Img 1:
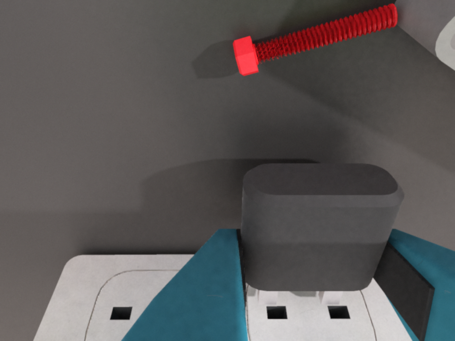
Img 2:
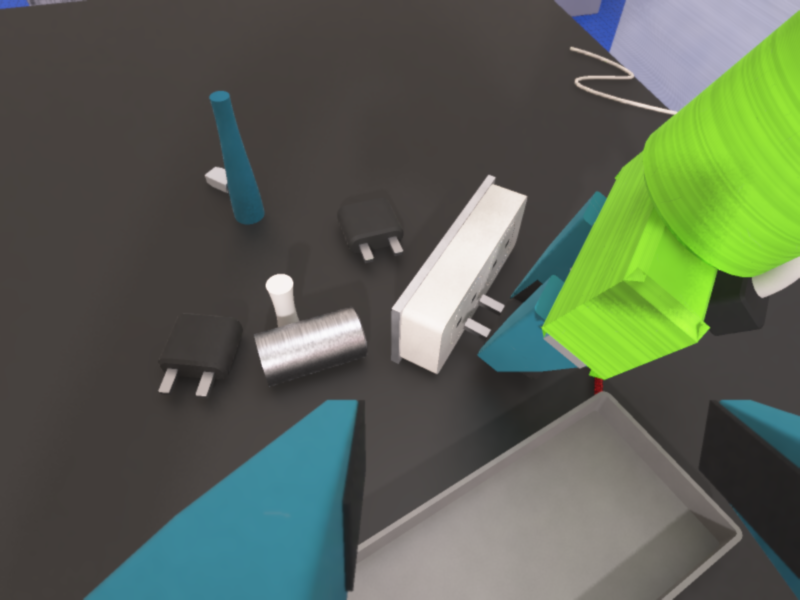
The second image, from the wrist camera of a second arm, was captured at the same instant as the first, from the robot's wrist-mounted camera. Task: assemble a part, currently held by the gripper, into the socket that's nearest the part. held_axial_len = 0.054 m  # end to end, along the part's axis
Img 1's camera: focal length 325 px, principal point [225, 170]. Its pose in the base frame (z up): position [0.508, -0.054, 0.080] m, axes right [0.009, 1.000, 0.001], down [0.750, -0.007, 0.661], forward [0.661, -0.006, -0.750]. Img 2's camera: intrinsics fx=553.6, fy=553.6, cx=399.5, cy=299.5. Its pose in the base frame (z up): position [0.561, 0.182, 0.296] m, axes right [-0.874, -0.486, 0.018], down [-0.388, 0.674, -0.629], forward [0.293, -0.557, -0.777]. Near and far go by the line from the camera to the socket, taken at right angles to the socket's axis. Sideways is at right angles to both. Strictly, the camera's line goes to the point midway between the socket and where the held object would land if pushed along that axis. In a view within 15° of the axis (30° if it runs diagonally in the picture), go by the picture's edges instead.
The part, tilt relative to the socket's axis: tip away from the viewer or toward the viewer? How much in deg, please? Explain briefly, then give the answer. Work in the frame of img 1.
If it were straight, the part would be seen about 29° from end-on
It's seen about 36° from end-on
Its rear end leans 36 - 29 = 7° away from the viewer, so its tip points toward the viewer
Answer: 7 deg toward

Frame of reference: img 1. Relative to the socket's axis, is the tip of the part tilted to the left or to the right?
Right

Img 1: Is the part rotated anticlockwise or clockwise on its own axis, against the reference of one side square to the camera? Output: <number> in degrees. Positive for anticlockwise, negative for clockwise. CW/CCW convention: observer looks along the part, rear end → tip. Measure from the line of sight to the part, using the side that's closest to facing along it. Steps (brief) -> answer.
Across its tip, its midline runs from [257, 300] to [337, 300]
Square to the camera, that would run from [258, 288] to [338, 312]
So it's rolled about 20° anticlockwise
Answer: 20

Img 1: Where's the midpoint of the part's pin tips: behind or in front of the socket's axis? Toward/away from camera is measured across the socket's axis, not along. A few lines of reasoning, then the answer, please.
Img 1: tip at [297, 300], socket at [307, 312]
Img 2: tip at [472, 310], socket at [466, 309]
Let g be the gap along the axis, d the offset away from img 1's camera, and s the offset to the right in img 1
s ≈ -4.6 mm
In img 1 it looks 2.3 mm out along the axis: 0.47 g + 0.88 d + 0.03 s = 2.3
In img 2 it looks 3.6 mm out along the axis: 0.98 g + 0.08 d - 0.16 s = 3.6
Solving: g = 2.8 mm, d = 1.3 mm
Answer: Behind

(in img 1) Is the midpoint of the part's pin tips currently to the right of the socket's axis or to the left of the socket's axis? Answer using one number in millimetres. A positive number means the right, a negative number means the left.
-4.6

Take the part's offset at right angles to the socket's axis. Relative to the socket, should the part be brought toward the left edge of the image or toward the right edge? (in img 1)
It should be brought toward the right edge.
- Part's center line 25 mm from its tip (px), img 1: [307, 252]
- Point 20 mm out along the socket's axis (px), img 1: [317, 283]
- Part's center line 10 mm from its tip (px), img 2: [486, 318]
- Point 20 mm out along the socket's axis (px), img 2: [496, 322]
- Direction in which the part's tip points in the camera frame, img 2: [-0.86, -0.47, 0.20]
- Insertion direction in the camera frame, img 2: [-0.87, -0.39, 0.29]
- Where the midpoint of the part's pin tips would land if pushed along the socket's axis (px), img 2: [468, 309]
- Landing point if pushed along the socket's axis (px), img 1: [296, 304]

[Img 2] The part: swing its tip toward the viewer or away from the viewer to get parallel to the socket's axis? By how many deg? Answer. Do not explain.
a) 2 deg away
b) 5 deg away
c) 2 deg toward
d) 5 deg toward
b

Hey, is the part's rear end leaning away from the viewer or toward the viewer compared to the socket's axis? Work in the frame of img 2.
Away

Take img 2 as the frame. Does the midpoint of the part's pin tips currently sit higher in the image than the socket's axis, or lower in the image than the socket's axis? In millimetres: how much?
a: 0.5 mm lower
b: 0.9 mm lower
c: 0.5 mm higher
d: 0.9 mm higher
d
